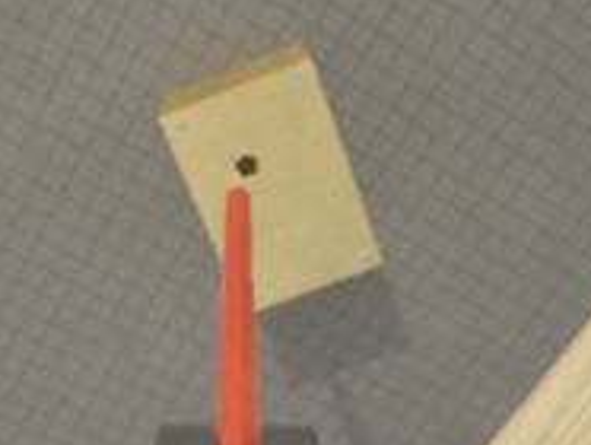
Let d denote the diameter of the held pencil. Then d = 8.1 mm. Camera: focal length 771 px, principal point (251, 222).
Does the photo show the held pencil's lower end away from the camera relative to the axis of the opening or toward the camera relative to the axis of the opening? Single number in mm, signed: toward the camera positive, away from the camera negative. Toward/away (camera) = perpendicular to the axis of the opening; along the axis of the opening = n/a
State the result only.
6
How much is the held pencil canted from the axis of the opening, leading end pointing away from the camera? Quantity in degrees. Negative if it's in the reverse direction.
-8
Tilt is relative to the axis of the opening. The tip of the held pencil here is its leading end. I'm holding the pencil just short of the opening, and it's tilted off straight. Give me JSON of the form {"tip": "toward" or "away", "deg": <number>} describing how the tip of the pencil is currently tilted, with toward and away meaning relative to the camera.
{"tip": "toward", "deg": 8}
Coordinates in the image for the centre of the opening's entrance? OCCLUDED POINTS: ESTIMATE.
(247, 167)
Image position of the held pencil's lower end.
(238, 175)
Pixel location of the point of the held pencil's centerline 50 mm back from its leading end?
(237, 256)
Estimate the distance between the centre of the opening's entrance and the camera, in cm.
27.5 cm
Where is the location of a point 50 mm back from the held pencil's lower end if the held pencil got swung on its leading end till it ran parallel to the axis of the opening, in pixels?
(245, 231)
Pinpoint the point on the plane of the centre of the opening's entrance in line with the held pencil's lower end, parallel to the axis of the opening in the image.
(235, 151)
